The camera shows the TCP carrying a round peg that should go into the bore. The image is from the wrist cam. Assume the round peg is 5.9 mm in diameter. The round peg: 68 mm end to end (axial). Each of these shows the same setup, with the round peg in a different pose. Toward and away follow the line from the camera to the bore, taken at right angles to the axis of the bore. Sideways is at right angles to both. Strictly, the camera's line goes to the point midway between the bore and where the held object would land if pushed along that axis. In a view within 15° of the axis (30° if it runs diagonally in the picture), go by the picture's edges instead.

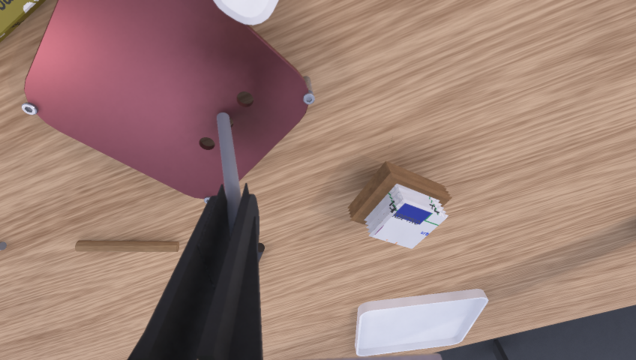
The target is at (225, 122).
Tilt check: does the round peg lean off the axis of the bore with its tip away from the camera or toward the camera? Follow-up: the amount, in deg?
8° toward
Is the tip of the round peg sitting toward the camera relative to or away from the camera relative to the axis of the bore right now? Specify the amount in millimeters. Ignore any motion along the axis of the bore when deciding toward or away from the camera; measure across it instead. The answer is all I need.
3 mm toward
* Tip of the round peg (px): (222, 117)
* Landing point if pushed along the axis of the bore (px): (223, 116)
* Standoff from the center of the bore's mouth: 1 mm

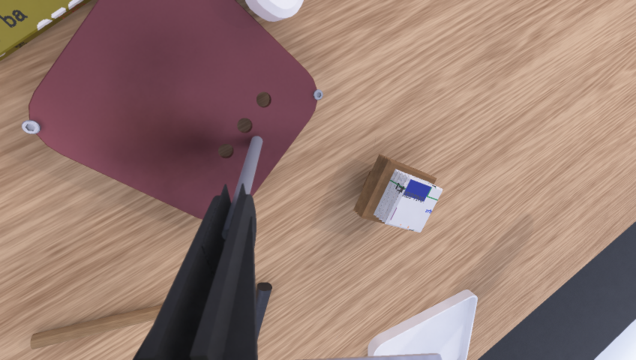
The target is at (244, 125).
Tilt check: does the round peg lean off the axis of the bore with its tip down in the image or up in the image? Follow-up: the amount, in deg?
13° up
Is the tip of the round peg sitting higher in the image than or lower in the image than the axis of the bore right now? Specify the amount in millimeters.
8 mm lower
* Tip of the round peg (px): (257, 140)
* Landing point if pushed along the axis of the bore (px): (256, 140)
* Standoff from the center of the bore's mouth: 2 mm

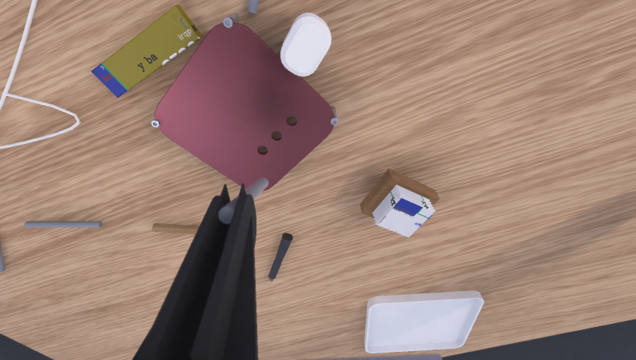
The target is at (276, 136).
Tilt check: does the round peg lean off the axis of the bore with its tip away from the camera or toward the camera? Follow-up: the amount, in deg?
26° away
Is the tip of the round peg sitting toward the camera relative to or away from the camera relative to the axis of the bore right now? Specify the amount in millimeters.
1 mm toward
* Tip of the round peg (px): (263, 182)
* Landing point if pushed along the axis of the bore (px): (272, 133)
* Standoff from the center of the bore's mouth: 60 mm

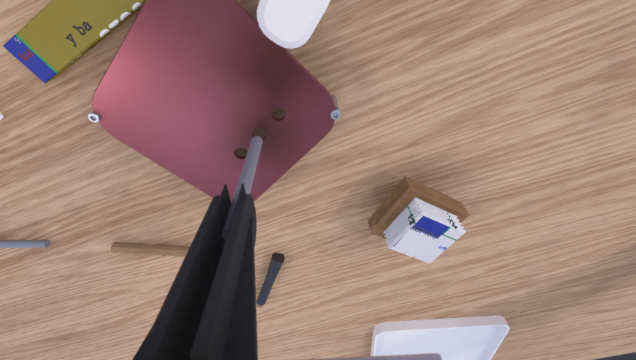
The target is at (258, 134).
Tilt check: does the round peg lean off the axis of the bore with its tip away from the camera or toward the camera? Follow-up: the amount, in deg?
0°
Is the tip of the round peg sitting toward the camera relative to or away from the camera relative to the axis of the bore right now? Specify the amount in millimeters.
0 mm
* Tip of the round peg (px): (257, 140)
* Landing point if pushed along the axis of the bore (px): (258, 134)
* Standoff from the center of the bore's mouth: 7 mm

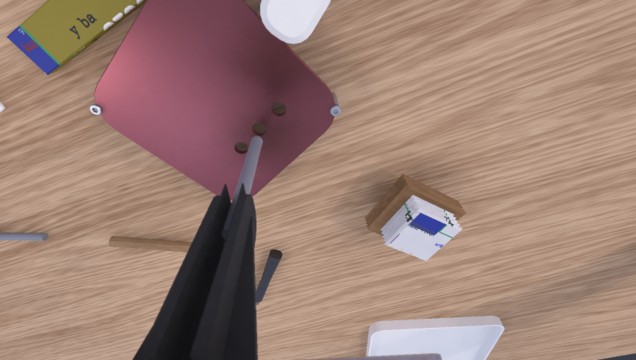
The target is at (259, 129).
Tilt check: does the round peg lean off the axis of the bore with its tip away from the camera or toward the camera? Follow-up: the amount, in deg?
0°
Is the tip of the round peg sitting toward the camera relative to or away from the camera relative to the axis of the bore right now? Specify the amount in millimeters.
1 mm away
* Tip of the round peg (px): (257, 140)
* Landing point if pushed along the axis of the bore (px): (259, 131)
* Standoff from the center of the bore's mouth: 11 mm

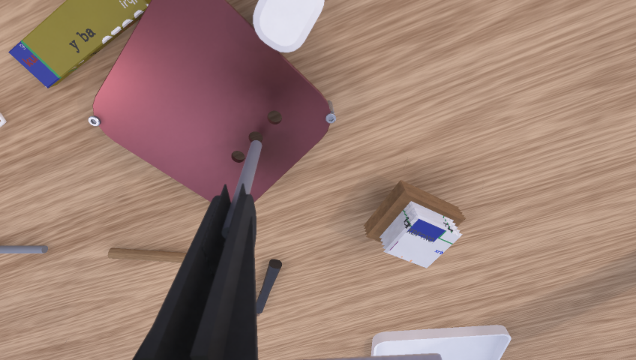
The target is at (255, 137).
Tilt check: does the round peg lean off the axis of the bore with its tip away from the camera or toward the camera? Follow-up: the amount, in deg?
1° away
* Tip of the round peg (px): (256, 145)
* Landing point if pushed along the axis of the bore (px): (258, 137)
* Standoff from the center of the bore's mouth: 9 mm

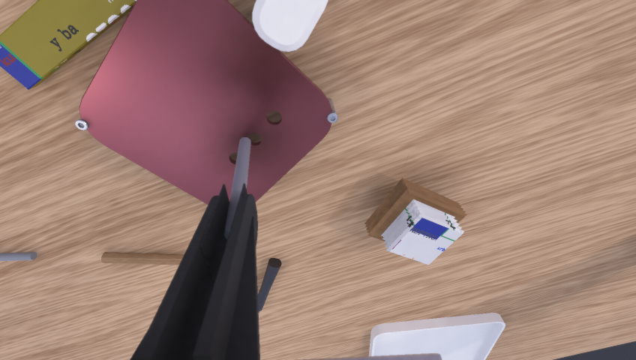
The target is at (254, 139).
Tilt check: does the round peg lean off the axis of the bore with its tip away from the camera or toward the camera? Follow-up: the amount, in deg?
2° away
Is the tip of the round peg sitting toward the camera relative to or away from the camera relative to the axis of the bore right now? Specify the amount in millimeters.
2 mm away
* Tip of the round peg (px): (245, 142)
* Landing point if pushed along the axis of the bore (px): (246, 139)
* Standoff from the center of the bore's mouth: 3 mm

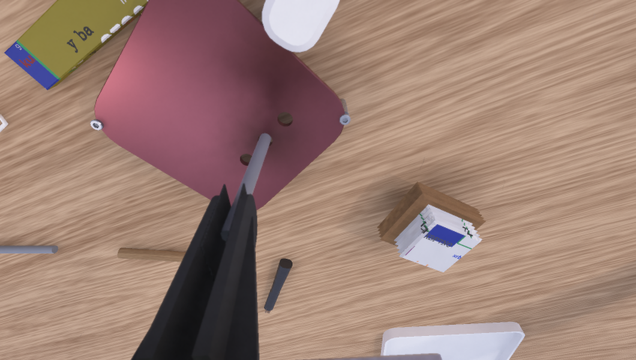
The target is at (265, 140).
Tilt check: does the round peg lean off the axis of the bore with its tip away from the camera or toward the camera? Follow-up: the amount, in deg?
2° toward
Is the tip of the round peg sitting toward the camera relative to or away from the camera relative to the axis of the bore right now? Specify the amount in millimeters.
2 mm toward
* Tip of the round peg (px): (265, 138)
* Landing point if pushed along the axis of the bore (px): (265, 137)
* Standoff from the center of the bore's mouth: 0 mm
